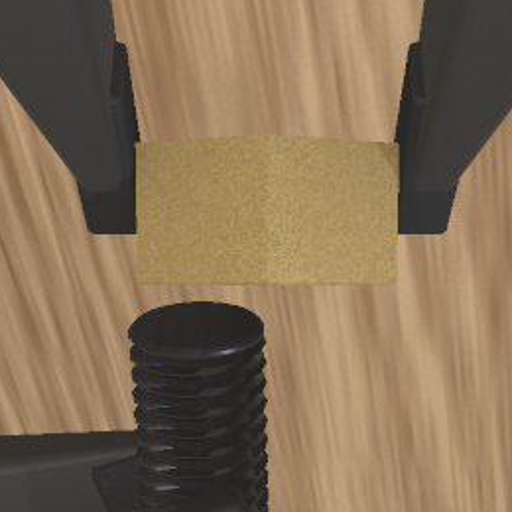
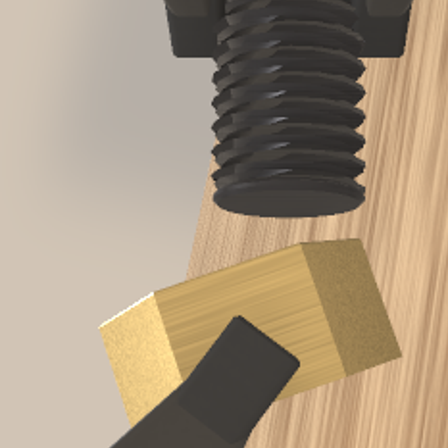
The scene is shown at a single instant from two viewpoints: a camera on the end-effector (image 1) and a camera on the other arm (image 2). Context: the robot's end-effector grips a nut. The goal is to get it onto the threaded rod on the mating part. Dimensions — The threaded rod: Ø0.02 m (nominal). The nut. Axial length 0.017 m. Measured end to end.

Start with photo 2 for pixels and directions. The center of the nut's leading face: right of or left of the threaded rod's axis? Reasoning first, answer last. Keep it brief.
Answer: Leading end at (230, 281), threaded rod at (288, 204)
Gap along the axis ≈ 8.5 mm
Pushed straight on, it lands at (230, 219)
Its miss has a component of 57.9 px left
Scale that way ≈ 7.66 px/mm
Offset = 57.9 / 7.66 = 7.6 mm
Answer: Left
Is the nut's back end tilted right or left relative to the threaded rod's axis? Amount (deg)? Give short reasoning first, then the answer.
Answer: Leading end at (230, 281)
10 mm back along its center line: (254, 352)
If it were straight, that would be at (229, 356)
The difference has a component of 24.6 px right
At about 7.53 px/mm, that's 24.6 / 7.53 = 3.3 mm
Its back end leans asin(3.3 / 10) = 19° that way, so its leading end points left
Answer: 19° right
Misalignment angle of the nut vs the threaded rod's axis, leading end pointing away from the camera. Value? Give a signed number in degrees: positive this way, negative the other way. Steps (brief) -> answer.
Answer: If it were straight, the nut would be seen about 83° from end-on
It's seen about 84° from end-on
Its back end leans 84 - 83 = 1° away from the camera, so its leading end points toward the camera
Answer: -1
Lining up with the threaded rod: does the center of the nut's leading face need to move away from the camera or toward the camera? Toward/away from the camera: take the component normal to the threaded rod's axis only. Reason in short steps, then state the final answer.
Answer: Photo 2: leading end at (230, 281), threaded rod at (288, 204)
Photo 1: leading end at (266, 284), threaded rod at (196, 323)
Let g be the gap along the axis, d the offset away from photo 2's camera, and s the offset to the right in photo 2
s ≈ -7.6 mm
In photo 2 it looks 10.2 mm out along the axis: 0.98 g + 0.19 d + 0.01 s = 10.2
In photo 1 it looks 9.5 mm across the axis (right is positive): 1.0 d + 0.08 s = 9.5
Solving: g = 8.5 mm, d = 10.1 mm
Answer: Toward
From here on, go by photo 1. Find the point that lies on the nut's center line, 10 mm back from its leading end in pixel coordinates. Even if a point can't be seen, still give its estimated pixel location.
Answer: (267, 206)
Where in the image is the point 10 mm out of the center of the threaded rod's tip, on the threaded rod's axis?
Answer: (193, 255)
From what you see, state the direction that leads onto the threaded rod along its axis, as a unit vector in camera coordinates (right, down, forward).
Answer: [0.02, 0.89, 0.46]
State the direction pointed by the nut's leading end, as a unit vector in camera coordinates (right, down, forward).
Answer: [0.00, 0.99, 0.15]
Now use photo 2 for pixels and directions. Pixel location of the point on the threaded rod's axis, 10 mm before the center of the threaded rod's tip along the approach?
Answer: (288, 283)
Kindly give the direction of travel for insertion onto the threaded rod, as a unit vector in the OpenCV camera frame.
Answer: [0.00, -0.99, 0.15]
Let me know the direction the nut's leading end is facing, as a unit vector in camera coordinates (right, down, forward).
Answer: [-0.33, -0.94, 0.12]
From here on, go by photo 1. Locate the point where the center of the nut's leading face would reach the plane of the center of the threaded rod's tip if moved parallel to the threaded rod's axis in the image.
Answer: (267, 343)
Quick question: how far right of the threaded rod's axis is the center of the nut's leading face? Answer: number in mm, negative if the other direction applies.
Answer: 9.8
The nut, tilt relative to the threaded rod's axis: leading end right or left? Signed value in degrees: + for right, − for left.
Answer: -2
